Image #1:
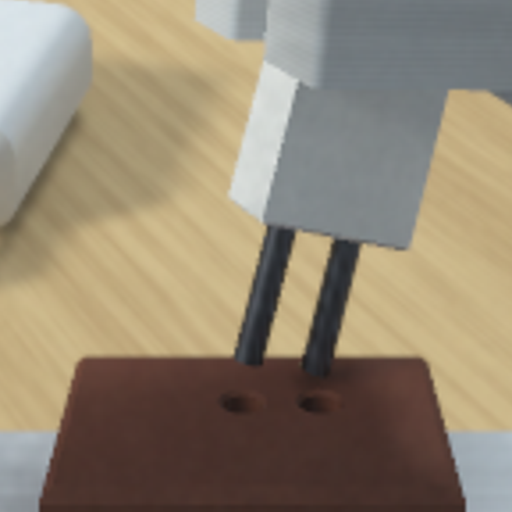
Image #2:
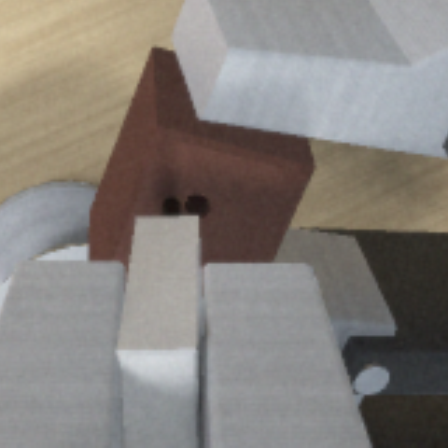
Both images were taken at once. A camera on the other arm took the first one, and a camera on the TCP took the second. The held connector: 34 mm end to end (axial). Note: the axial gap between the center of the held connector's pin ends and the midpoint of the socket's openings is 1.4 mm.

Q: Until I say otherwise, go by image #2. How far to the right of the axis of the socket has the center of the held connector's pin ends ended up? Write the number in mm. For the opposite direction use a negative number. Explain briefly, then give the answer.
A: Tip at (172, 229), socket at (189, 225)
Gap along the axis ≈ 1.4 mm
Pushed straight in, it lands at (172, 220)
Its miss has a component of 16.4 px left
Scale that way ≈ 9.26 px/mm
Offset = 16.4 / 9.26 = 1.8 mm
So: -1.8
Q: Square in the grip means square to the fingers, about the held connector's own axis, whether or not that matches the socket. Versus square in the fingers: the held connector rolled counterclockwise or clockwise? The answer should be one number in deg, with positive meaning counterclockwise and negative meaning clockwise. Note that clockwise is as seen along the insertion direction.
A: 3
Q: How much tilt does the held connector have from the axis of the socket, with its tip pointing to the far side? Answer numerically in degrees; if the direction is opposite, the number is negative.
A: 18
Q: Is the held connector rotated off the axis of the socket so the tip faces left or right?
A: Right
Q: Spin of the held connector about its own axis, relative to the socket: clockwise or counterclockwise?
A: Counterclockwise
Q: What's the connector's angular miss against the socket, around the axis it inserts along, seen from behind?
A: 21 degrees counterclockwise
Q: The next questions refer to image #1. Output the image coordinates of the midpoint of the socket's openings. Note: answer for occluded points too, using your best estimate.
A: (281, 401)
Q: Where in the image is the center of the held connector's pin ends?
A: (281, 366)
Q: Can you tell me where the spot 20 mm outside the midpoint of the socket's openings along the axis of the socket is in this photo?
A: (281, 101)
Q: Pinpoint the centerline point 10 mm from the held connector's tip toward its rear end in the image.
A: (319, 218)
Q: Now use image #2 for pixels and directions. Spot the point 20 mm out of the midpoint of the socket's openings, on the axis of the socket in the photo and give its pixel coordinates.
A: (203, 380)
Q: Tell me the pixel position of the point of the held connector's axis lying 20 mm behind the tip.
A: (166, 328)
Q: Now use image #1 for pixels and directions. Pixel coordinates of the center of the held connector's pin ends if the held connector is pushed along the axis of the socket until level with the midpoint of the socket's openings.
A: (281, 386)
